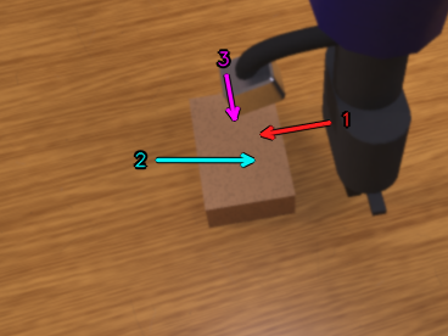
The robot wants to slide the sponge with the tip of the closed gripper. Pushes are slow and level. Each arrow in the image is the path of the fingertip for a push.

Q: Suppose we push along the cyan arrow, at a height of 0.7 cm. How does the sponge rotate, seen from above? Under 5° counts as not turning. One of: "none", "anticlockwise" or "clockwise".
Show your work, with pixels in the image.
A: The push goes from (157, 160) to (252, 160).
In the image, it goes mostly right.
The center of mass is at (241, 155). Projected to the push's height, it's at (241, 160).
The push's line passes through the center of mass.
Pushing right, through the center of mass, slides it with almost no turn.
Answer: none
